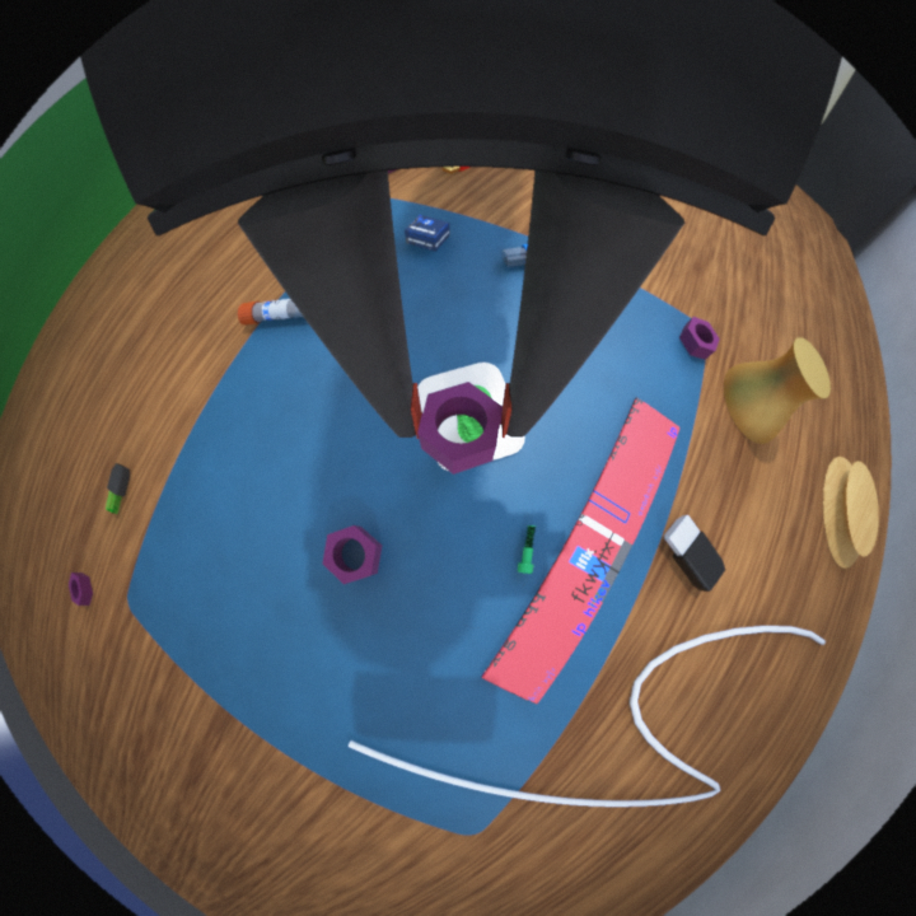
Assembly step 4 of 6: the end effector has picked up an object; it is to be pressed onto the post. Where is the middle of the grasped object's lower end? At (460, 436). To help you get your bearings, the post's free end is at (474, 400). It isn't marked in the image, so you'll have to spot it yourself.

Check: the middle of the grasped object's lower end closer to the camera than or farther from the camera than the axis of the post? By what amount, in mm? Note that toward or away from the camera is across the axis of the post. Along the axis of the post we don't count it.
21.2 mm closer

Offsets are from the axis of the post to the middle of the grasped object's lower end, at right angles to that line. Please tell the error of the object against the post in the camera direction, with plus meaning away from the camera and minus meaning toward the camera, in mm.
-21.2 mm

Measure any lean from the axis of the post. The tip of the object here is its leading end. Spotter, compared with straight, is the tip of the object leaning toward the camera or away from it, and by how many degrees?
Toward the camera, 6°
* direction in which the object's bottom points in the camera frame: [-0.01, 0.33, 0.94]
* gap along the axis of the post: 16.0 mm
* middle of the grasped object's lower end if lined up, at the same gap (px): (476, 383)
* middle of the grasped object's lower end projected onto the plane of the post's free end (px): (460, 447)
